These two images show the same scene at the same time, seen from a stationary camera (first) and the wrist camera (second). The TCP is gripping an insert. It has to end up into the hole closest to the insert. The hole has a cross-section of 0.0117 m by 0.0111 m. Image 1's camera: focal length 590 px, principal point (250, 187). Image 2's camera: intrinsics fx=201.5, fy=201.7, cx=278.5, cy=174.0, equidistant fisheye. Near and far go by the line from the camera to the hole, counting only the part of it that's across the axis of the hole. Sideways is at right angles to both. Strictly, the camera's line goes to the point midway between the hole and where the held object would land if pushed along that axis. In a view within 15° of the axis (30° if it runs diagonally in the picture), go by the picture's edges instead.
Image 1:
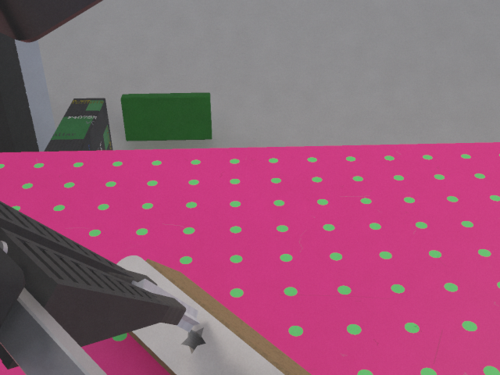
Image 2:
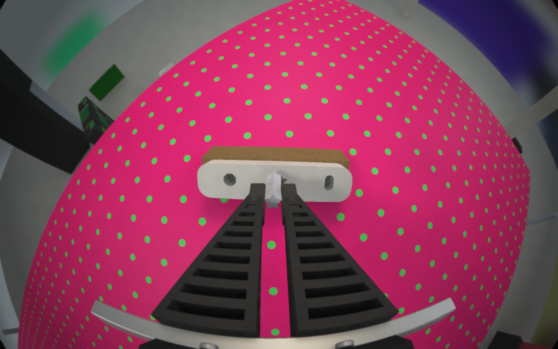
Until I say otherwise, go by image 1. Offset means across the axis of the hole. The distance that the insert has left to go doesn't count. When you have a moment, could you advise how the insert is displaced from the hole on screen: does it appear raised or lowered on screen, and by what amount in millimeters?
Raised, 5.1 mm
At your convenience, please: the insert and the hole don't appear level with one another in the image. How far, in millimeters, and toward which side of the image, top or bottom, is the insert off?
Toward the top, 5.1 mm
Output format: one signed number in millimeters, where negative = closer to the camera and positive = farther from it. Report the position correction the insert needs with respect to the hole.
-3.6
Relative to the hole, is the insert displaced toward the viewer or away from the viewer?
Away from the viewer
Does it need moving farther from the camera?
No.
